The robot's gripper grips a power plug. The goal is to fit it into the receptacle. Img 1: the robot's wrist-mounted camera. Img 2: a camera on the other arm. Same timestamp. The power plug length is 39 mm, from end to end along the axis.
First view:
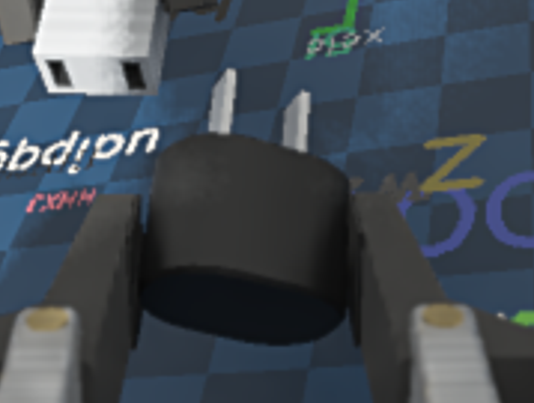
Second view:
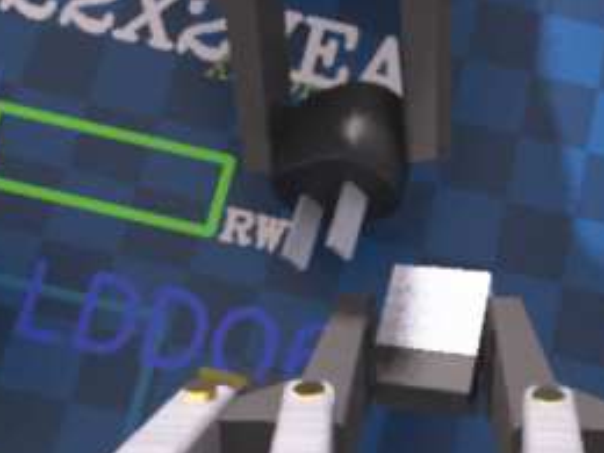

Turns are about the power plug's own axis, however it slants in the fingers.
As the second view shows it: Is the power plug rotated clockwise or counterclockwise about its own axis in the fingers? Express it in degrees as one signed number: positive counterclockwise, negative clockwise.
22
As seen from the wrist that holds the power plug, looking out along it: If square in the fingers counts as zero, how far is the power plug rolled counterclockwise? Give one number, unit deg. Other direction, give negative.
-22
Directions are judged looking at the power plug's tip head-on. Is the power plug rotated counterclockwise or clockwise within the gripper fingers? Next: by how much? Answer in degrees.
Counterclockwise, 22°
